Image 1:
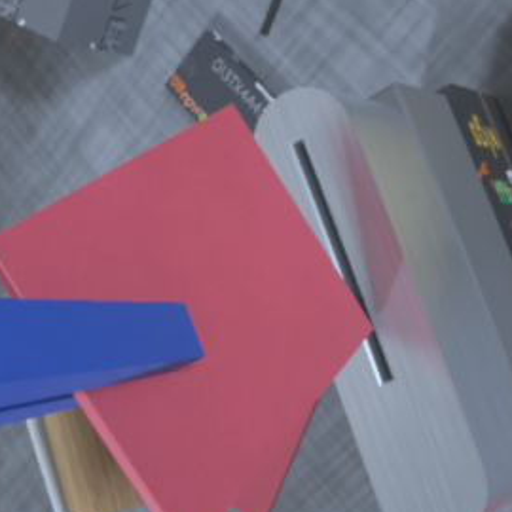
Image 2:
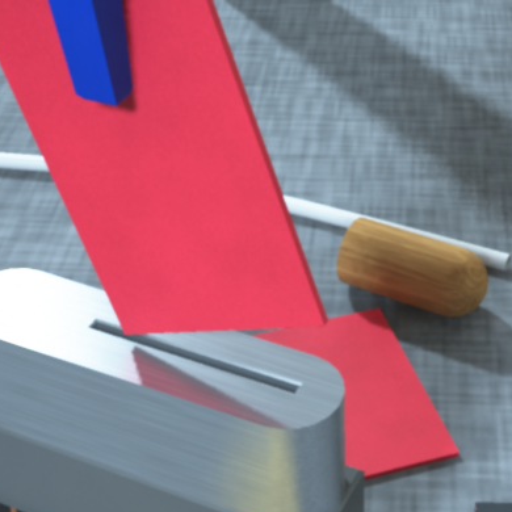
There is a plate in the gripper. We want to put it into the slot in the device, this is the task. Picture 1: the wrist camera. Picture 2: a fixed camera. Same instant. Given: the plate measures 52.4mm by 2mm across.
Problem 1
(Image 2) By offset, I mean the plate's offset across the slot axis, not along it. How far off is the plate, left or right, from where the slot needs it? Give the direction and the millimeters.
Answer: 7.2 mm right
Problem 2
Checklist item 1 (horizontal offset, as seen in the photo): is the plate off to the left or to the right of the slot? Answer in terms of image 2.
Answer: Right
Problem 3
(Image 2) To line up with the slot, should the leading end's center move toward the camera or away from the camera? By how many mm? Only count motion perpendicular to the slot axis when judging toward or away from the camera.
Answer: 5.1 mm away
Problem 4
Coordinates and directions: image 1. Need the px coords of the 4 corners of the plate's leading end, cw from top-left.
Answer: [225, 109], [233, 104], [373, 327], [365, 331]
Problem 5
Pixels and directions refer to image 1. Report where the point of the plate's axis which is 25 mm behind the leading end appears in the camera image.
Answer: [246, 265]
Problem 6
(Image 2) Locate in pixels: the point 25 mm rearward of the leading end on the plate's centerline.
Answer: [180, 227]
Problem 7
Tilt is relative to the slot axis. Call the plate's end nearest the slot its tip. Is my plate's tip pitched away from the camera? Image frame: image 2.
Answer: No.
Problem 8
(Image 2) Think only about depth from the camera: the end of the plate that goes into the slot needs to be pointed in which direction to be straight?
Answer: Away from the camera
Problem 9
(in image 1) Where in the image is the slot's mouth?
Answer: [341, 258]
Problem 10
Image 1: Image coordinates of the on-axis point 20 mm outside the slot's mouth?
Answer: [292, 261]
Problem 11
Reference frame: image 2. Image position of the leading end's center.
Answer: [222, 328]
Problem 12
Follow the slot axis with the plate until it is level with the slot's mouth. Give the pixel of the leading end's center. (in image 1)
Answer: [326, 219]
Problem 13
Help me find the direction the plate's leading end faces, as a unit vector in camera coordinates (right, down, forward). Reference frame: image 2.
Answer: [0.29, 0.84, 0.46]
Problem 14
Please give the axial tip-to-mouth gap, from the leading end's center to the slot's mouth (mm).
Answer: 10.9
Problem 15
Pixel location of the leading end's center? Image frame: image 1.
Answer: [300, 218]
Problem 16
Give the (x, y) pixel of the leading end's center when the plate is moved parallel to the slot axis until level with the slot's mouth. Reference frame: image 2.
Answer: [225, 365]
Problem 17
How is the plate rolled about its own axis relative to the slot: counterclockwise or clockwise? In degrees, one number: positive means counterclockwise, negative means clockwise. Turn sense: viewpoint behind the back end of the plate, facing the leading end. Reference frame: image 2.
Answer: 2
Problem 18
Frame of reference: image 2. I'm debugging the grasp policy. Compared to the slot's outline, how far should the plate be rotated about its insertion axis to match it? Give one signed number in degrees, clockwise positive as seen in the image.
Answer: 2°
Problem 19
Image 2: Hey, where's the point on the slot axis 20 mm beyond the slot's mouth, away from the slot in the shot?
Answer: [183, 285]
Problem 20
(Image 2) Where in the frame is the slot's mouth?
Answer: [192, 354]
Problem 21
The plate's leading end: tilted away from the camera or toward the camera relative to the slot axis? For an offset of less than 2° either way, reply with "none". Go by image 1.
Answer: away
